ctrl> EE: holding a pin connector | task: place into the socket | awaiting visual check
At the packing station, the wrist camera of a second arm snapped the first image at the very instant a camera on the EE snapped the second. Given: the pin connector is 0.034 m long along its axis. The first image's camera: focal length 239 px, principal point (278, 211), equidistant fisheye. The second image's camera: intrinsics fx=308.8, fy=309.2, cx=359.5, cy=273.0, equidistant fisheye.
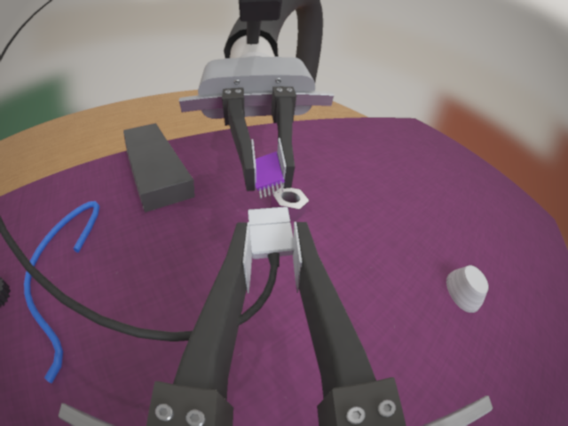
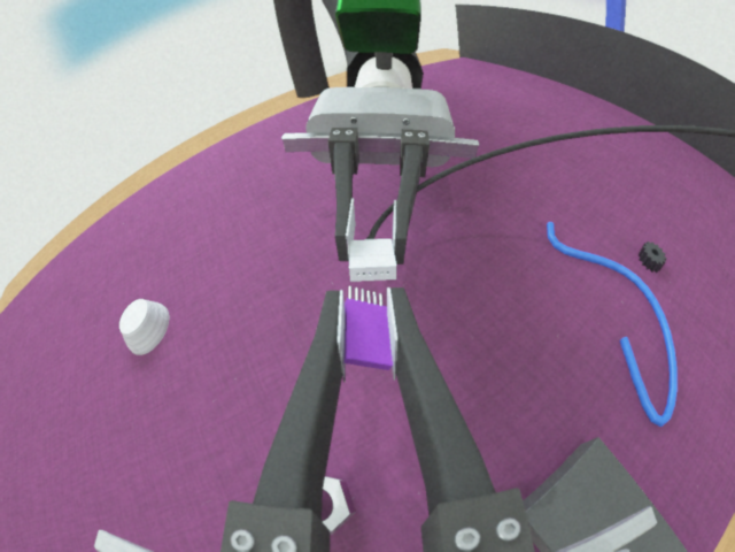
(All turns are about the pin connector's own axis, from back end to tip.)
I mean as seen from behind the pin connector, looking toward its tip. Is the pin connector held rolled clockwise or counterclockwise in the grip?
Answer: Clockwise

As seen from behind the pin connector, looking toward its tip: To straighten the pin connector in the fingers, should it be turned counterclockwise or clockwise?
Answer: Counterclockwise
